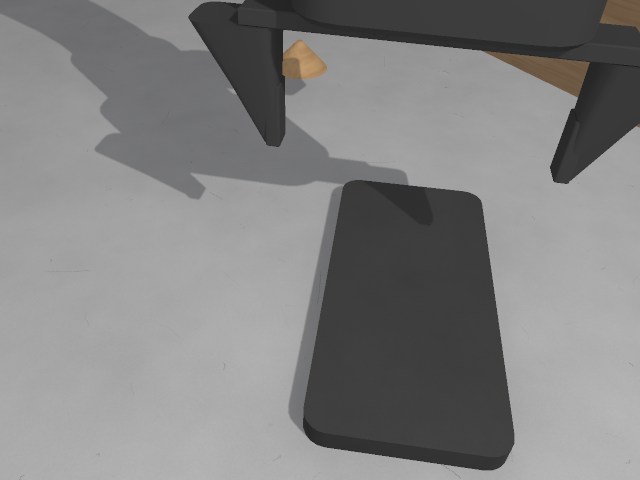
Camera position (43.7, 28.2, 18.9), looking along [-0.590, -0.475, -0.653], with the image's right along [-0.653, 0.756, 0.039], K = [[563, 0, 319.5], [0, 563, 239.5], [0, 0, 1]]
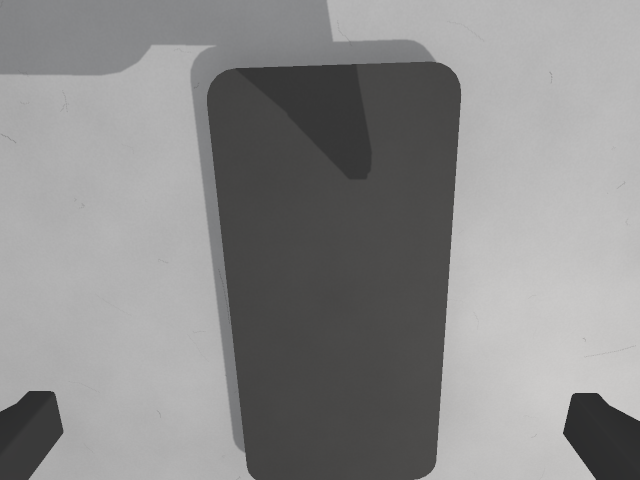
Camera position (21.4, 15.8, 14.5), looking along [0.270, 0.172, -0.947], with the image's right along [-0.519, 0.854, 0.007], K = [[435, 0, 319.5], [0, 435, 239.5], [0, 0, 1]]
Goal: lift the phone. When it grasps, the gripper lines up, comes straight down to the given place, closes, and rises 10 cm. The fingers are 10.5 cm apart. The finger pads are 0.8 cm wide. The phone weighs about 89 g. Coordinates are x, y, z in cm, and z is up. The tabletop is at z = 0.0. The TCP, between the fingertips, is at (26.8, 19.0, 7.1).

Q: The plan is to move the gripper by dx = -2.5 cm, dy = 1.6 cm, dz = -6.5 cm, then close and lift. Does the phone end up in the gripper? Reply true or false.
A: false
